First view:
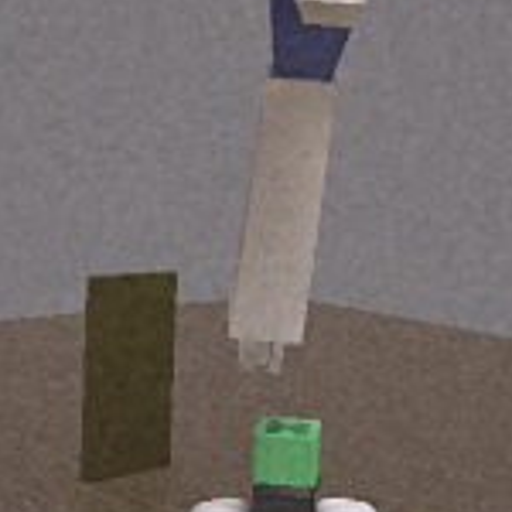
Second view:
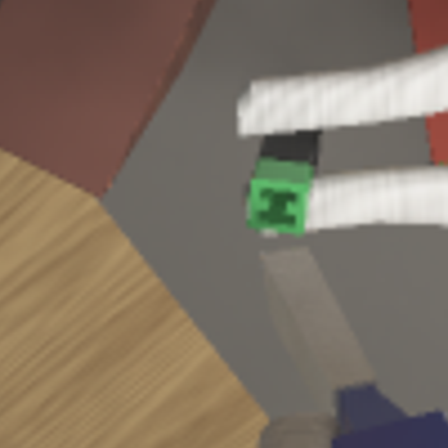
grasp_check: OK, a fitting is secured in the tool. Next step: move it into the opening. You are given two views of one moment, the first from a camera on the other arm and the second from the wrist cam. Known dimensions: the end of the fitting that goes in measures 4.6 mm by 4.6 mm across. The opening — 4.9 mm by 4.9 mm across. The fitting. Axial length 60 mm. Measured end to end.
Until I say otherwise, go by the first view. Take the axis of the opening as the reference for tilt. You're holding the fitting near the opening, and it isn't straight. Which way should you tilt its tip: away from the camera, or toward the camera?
toward
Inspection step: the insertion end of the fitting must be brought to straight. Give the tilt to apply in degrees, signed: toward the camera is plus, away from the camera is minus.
19°
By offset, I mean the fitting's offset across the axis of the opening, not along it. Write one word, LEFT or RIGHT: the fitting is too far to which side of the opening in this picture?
LEFT
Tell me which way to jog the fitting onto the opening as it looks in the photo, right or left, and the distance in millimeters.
Right, 4 millimeters
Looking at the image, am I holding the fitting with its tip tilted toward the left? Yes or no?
Yes
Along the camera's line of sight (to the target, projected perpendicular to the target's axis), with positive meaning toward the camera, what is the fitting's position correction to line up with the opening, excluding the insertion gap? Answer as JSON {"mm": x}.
{"mm": -1}
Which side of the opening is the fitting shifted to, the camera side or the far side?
The camera side, 1 mm.
